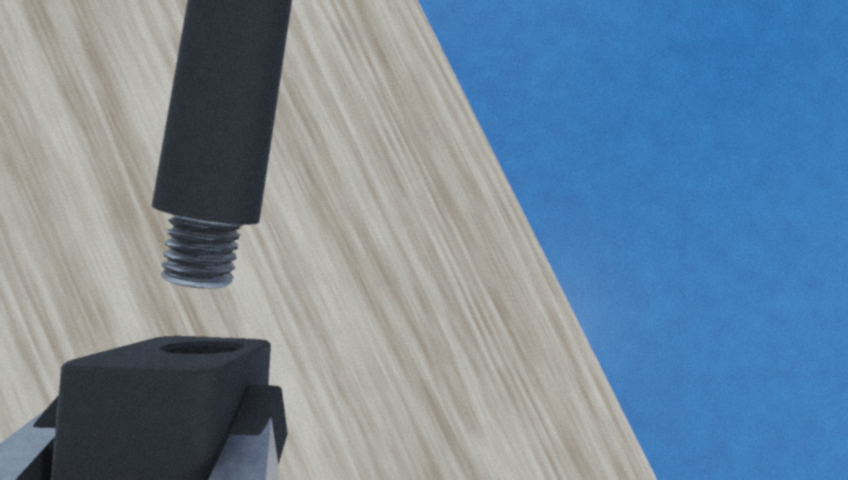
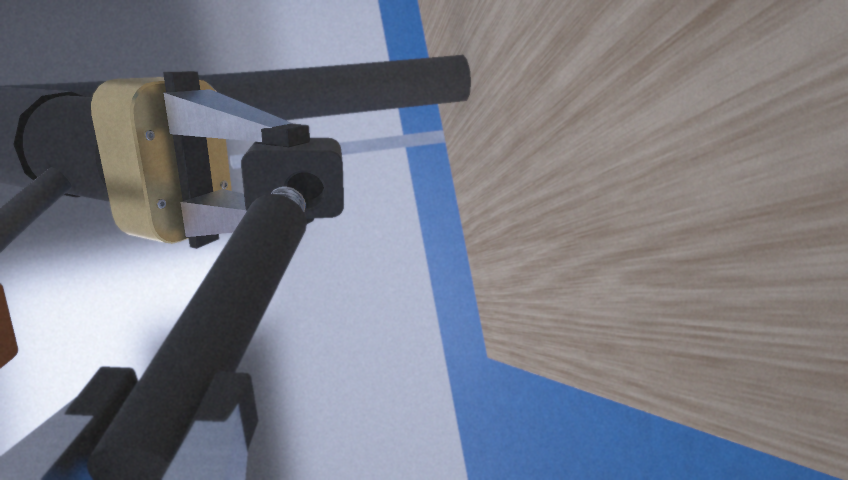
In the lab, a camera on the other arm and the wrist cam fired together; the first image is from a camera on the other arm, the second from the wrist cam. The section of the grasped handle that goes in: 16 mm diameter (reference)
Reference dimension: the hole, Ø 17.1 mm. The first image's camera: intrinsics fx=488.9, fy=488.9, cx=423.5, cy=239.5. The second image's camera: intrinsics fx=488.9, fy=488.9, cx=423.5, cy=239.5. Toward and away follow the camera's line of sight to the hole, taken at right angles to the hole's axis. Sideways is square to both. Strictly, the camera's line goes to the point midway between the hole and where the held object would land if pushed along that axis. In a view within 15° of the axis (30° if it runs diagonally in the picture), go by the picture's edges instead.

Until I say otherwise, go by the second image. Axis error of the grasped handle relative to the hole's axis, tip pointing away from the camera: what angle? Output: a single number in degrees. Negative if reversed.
-12
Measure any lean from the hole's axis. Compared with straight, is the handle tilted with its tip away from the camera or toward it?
It's tilted with its tip toward the camera.
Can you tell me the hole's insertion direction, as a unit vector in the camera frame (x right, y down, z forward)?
[-0.18, -0.36, 0.92]
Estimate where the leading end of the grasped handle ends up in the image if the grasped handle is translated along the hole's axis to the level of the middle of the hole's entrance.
x=290, y=192
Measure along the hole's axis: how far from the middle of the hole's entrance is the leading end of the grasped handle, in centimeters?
1.7 cm
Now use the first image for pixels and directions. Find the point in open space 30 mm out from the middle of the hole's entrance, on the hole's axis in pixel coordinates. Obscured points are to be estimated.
x=211, y=225
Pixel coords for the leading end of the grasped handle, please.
x=197, y=279
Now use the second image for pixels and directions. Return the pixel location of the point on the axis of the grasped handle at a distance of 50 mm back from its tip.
x=249, y=269
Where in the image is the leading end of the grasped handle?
x=287, y=202
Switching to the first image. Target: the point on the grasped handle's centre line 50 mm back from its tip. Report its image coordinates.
x=231, y=63
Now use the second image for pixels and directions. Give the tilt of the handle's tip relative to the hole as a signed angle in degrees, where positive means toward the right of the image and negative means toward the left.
+7°
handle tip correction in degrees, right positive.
-7
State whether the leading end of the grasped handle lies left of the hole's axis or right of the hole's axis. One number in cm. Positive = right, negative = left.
-0.6
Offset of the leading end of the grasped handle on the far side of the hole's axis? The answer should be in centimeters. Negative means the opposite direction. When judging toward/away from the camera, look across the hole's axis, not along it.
0.2
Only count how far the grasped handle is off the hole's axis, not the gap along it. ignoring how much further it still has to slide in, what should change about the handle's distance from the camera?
make it closer
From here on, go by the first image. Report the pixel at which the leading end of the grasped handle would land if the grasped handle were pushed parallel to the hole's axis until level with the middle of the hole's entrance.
x=192, y=351
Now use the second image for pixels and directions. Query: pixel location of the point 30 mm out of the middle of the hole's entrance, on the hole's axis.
x=301, y=211
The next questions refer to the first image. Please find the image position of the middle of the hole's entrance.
x=203, y=347
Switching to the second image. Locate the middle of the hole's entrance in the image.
x=305, y=191
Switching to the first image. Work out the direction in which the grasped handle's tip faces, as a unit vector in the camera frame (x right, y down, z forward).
[-0.21, 0.97, 0.11]
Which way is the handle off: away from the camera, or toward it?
toward
